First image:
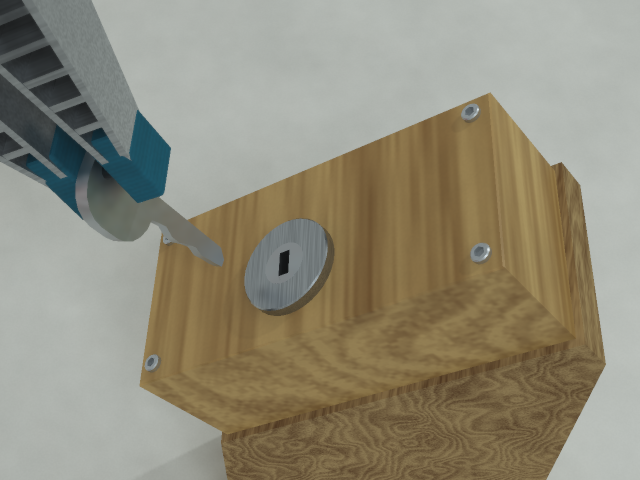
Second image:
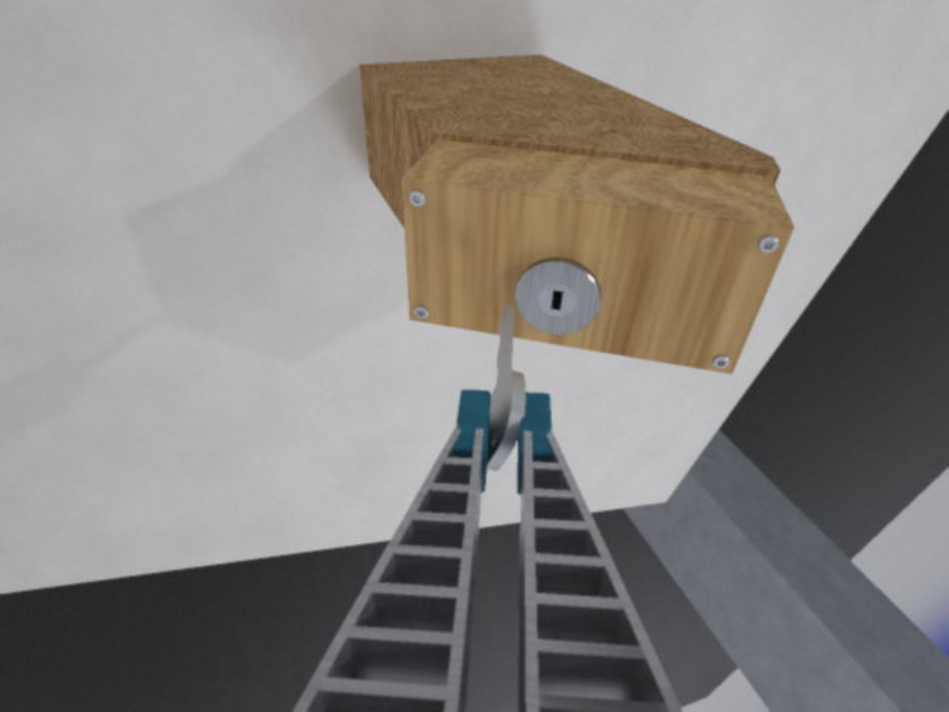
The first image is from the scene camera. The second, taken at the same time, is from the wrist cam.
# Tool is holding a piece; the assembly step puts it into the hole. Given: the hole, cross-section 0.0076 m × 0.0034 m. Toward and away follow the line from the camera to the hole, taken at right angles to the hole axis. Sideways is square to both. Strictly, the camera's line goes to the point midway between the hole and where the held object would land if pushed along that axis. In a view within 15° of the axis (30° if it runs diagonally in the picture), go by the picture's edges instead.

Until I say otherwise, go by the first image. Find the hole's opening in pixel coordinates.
[284, 262]

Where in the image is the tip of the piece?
[219, 263]

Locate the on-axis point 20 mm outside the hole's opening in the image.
[238, 227]

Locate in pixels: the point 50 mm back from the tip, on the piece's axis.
[111, 178]

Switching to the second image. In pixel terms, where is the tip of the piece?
[506, 307]

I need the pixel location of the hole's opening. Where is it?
[556, 300]

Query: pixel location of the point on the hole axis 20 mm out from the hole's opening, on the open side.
[549, 334]

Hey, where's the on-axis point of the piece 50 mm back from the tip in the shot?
[501, 430]

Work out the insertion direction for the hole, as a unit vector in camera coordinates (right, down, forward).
[0.23, -0.61, 0.76]

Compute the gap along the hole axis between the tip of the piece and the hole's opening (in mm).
9.5 mm

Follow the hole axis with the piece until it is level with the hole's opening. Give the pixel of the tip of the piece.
[512, 292]

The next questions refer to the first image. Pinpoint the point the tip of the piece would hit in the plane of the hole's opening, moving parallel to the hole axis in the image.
[240, 278]

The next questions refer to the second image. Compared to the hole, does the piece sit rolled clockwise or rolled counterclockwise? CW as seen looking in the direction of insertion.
Clockwise

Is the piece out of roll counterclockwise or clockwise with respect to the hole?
Clockwise

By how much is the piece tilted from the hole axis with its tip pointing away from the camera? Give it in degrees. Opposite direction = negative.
-5

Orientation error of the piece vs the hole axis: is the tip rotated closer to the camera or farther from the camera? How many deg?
Closer, 5°

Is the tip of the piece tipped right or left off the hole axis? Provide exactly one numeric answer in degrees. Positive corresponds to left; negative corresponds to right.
10

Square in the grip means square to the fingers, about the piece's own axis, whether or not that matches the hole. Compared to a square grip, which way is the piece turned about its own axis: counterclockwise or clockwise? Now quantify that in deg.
Clockwise, 19°

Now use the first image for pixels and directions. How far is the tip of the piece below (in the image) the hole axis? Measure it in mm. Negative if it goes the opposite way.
10.6

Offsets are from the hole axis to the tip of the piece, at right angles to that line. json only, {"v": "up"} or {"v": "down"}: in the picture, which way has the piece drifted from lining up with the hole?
{"v": "down"}
